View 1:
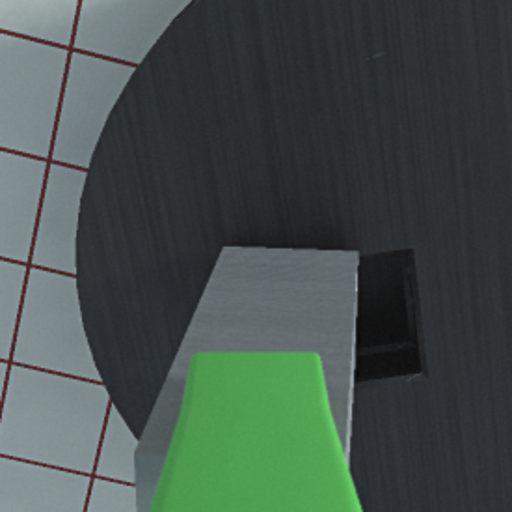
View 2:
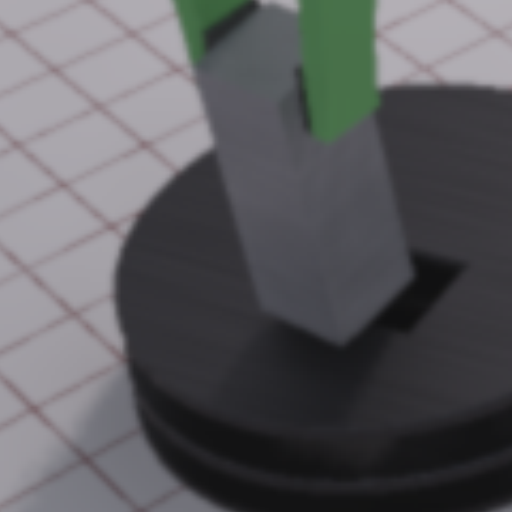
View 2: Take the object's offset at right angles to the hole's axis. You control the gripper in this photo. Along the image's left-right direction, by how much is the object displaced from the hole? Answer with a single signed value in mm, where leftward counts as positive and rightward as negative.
+10.9 mm
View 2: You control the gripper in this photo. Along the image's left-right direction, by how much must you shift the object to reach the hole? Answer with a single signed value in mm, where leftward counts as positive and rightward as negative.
-10.9 mm
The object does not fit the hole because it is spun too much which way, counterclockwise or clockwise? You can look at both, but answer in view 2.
clockwise
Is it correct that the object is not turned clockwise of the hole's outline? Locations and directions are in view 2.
No
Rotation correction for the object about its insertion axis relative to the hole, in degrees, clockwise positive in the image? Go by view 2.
-9
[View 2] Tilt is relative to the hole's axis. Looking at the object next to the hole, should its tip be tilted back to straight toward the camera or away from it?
Its tip should be tilted back toward the camera.
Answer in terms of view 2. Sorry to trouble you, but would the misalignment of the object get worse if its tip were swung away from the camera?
Yes
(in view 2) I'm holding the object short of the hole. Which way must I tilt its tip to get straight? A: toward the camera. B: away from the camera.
A
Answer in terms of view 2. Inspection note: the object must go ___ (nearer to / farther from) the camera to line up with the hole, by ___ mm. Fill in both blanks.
Farther from, 4.3 mm
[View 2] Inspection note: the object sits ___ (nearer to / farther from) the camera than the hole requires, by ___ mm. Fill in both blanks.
Nearer to, 4.3 mm
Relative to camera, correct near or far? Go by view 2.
Far
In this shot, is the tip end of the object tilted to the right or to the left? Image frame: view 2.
It's tilted to the right.
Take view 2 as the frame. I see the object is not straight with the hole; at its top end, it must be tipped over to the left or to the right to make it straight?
It must be tipped to the right.
